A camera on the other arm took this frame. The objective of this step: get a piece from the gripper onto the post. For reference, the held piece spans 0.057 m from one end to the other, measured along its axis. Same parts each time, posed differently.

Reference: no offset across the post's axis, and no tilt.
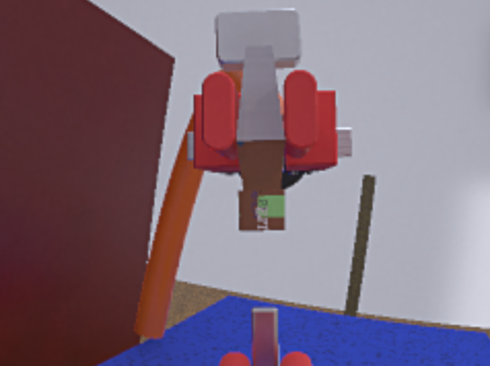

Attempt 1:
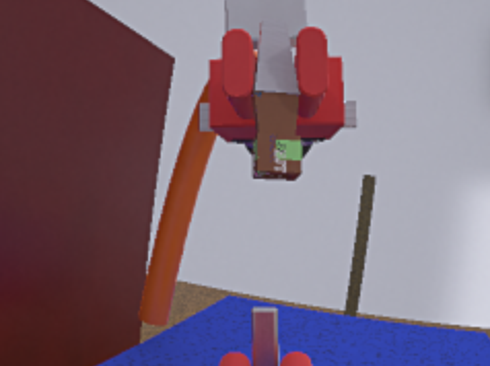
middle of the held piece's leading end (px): (276, 176)
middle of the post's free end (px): (264, 308)

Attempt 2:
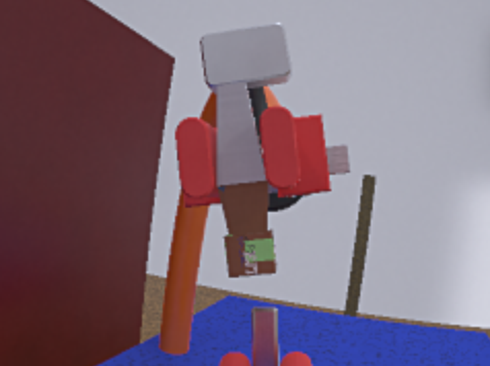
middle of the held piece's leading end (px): (253, 273)
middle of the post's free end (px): (264, 308)

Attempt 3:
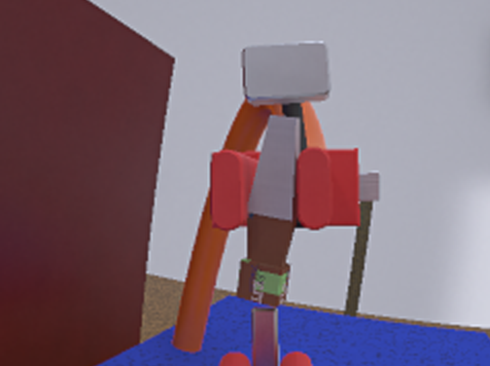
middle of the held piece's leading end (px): (260, 299)
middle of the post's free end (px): (264, 308)

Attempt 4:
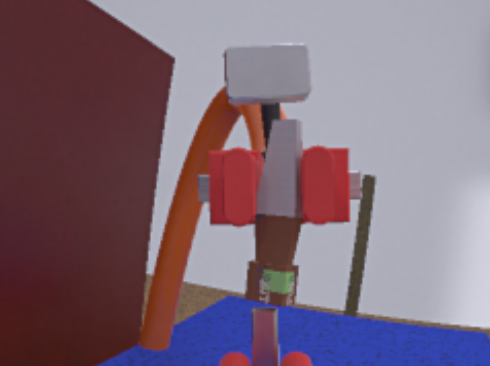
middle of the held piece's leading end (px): (269, 301)
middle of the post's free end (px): (264, 308)
